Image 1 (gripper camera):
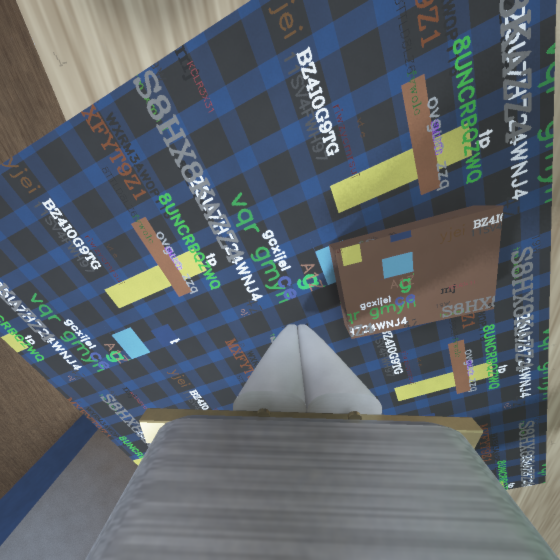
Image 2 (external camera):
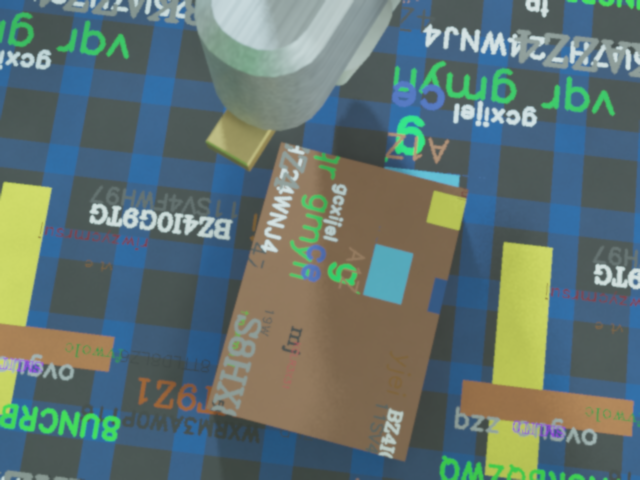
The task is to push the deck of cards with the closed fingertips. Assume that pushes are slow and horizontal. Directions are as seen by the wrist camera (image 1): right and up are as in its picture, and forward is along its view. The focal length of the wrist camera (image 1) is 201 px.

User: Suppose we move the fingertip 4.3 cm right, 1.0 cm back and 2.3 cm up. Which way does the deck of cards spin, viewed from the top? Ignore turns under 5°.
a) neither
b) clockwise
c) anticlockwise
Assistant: a

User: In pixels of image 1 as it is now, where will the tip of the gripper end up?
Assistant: (360, 298)

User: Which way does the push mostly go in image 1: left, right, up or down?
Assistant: right

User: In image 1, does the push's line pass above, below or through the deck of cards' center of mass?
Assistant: Through it
